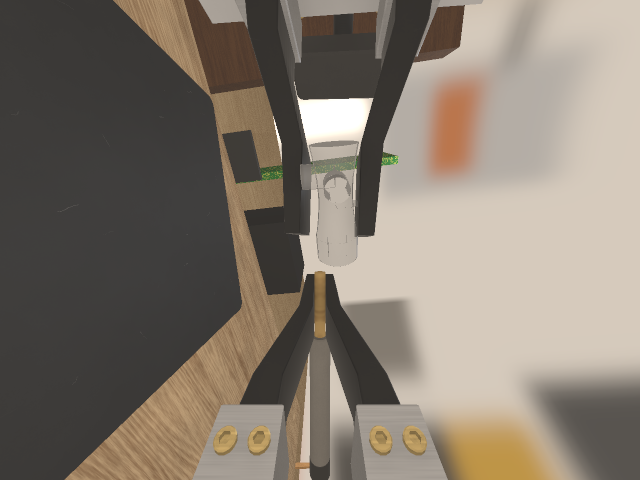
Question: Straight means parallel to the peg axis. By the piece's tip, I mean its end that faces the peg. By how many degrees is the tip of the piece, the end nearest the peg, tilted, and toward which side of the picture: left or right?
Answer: 3° to the right
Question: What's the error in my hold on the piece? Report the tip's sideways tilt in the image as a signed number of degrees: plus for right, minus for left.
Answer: 3°
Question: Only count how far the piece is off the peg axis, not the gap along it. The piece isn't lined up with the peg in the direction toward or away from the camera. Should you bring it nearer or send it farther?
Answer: Farther
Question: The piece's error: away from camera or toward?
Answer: Toward the camera.
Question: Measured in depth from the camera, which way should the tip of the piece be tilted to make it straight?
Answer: Toward the camera
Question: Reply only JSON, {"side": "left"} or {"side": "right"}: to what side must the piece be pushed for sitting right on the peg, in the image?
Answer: {"side": "left"}
